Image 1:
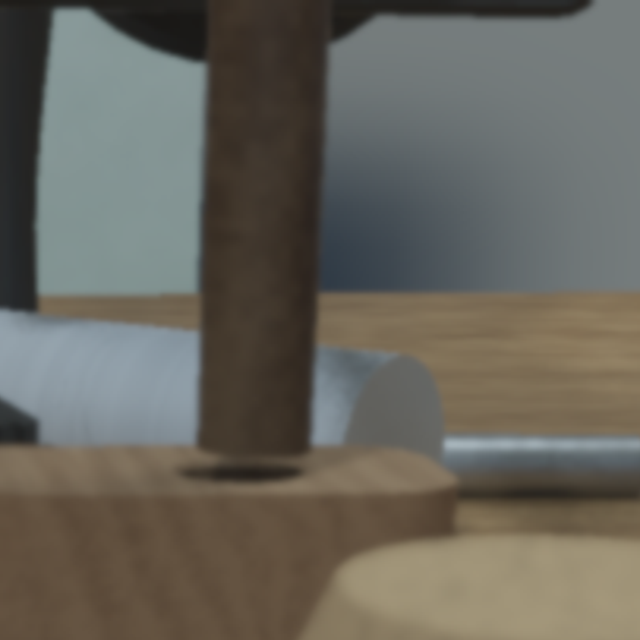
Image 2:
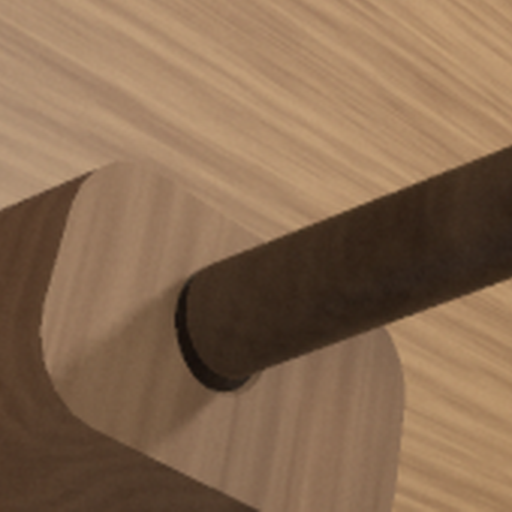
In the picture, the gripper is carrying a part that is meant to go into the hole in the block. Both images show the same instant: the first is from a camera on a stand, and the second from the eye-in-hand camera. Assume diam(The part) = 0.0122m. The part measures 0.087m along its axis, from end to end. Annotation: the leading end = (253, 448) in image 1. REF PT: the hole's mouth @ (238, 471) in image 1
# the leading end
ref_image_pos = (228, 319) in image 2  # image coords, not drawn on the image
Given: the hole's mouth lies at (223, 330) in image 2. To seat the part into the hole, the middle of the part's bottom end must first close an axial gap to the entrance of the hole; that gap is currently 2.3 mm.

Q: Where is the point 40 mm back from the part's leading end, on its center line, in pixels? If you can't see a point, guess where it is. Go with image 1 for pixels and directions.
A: (268, 52)
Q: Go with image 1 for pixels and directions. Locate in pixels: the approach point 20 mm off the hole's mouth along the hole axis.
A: (244, 278)
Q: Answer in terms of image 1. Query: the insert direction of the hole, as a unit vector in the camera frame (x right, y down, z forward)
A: [-0.02, 0.95, 0.30]
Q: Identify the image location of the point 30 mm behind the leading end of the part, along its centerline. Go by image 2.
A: (461, 231)
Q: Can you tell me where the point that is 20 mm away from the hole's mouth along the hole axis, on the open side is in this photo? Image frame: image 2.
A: (374, 272)
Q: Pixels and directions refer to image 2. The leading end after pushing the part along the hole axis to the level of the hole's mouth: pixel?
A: (211, 326)
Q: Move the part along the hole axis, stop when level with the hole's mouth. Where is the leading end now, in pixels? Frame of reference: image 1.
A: (253, 470)
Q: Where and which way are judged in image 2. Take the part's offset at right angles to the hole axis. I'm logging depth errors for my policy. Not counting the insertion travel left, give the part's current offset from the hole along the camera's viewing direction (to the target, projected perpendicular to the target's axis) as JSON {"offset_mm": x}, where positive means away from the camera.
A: {"offset_mm": -1.5}
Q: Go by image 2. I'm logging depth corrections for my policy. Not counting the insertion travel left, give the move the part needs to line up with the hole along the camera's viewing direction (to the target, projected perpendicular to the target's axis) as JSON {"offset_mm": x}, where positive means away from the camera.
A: {"offset_mm": 1.5}
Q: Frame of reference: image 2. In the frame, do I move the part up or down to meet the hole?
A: down
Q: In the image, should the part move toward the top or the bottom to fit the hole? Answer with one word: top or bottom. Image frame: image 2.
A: bottom
